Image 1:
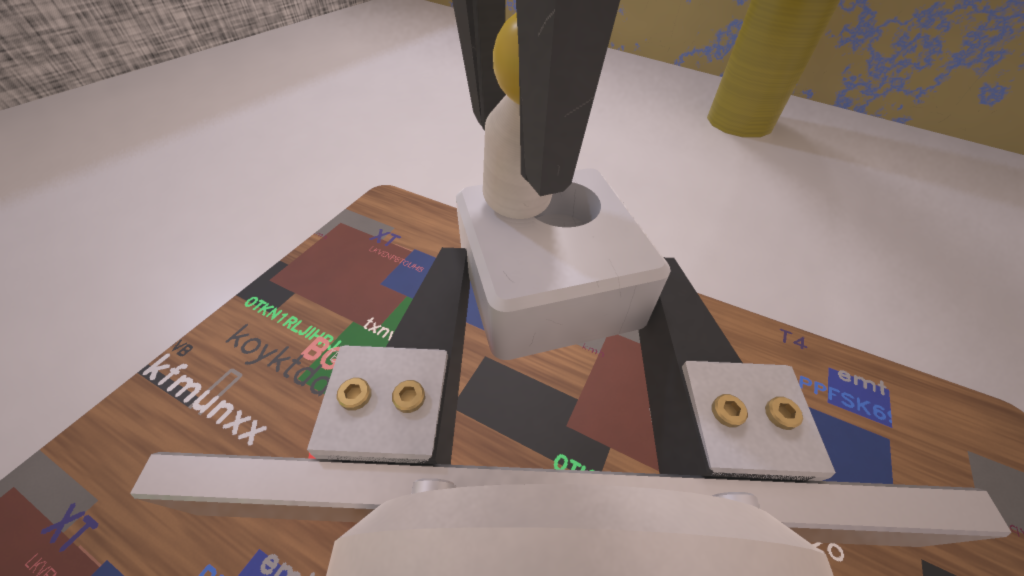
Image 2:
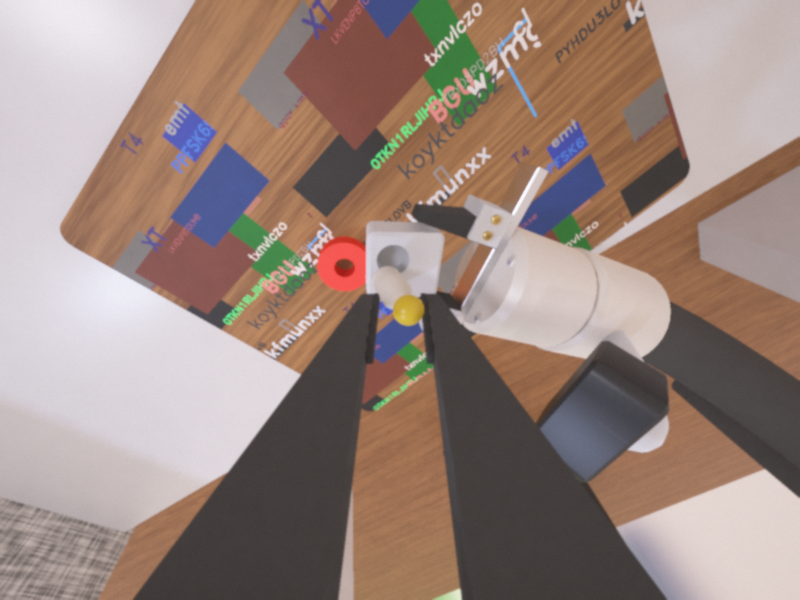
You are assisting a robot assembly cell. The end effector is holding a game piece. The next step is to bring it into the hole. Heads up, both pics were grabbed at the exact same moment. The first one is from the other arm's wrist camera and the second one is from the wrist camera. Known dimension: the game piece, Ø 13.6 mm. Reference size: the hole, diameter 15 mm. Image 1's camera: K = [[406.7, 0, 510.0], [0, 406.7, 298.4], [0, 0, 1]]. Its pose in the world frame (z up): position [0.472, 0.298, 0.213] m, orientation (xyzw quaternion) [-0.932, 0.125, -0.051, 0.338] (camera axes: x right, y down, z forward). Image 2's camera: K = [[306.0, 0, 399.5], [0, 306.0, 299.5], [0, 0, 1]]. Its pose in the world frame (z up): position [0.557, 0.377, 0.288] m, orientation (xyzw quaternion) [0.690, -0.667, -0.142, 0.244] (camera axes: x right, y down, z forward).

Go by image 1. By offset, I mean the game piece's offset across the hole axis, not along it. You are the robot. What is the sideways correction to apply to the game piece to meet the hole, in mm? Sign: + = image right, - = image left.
+9.2 mm
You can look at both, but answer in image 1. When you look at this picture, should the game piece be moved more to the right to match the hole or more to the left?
right
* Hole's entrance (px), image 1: [563, 202]
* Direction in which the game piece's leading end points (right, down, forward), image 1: [-0.09, 0.44, 0.89]
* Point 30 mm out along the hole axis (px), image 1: [586, 28]
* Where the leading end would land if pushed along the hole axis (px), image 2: [385, 277]
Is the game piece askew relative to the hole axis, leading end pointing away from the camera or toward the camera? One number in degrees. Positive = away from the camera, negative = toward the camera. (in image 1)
13
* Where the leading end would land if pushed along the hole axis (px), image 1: [516, 199]
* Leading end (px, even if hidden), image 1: [517, 192]
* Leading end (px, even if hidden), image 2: [385, 279]
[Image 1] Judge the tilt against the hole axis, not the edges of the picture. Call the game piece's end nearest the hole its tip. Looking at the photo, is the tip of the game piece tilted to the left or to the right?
To the left.
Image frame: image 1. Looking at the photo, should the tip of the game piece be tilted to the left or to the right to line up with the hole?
To the right.
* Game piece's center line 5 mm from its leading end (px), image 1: [519, 174]
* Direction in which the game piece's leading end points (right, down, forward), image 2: [-0.37, -0.50, 0.79]
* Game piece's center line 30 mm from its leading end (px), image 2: [411, 314]
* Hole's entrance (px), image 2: [393, 260]
